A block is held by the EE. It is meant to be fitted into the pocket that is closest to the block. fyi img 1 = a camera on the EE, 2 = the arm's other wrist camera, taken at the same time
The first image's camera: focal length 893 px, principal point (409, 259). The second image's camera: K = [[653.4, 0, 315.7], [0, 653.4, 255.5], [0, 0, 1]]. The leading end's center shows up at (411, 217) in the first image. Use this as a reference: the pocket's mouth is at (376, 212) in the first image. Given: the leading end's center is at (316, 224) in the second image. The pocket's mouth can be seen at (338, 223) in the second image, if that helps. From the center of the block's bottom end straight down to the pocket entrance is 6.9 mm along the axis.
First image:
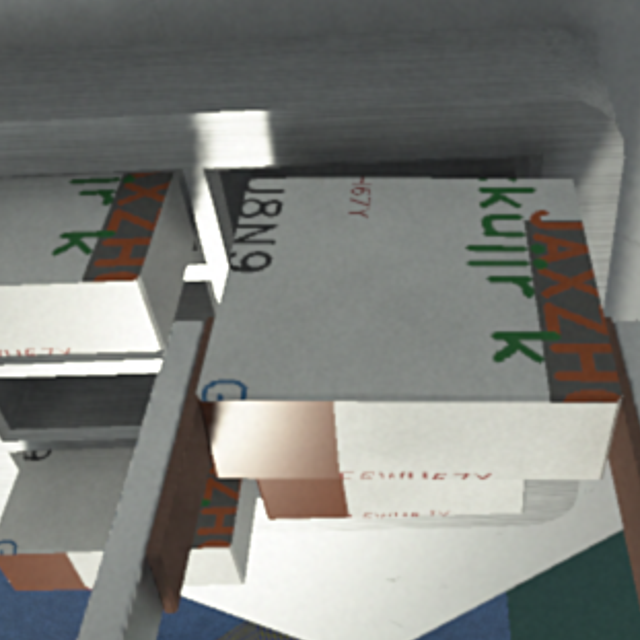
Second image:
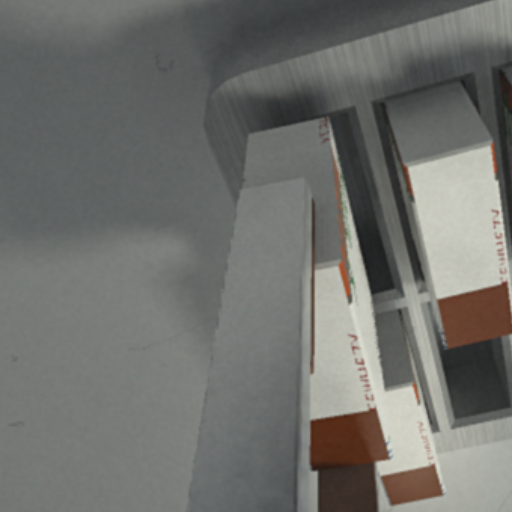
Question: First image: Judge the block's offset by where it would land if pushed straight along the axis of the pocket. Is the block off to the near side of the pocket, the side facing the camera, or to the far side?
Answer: near
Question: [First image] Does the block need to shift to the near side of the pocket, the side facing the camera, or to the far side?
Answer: far
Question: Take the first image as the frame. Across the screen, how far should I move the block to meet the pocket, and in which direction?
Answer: 6.0 mm to the left
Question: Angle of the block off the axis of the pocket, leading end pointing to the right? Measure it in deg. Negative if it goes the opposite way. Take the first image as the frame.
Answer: 1
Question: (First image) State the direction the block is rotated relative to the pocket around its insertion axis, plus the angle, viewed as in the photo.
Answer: clockwise, 3°
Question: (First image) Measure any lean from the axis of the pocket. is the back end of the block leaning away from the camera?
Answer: no
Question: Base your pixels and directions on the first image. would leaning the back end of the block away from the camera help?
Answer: yes
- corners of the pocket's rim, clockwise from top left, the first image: (216, 176), (531, 163), (526, 245), (235, 256)
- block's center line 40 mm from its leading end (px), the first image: (409, 397)
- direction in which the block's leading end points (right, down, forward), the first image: [0.01, -0.65, 0.76]
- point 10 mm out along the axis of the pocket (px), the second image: (341, 248)
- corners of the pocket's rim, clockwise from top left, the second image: (267, 138), (348, 116), (396, 293), (329, 309)
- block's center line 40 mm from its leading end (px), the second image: (322, 352)
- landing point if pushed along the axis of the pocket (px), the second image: (314, 207)
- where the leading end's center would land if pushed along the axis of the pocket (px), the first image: (410, 192)
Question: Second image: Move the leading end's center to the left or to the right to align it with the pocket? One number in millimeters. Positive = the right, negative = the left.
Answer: 5.1
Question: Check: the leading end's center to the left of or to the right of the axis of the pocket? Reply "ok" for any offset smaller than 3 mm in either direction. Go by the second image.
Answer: left
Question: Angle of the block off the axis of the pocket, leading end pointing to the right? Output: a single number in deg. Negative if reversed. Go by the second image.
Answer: 2
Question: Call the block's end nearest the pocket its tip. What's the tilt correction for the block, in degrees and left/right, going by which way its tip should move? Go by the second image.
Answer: 2° left
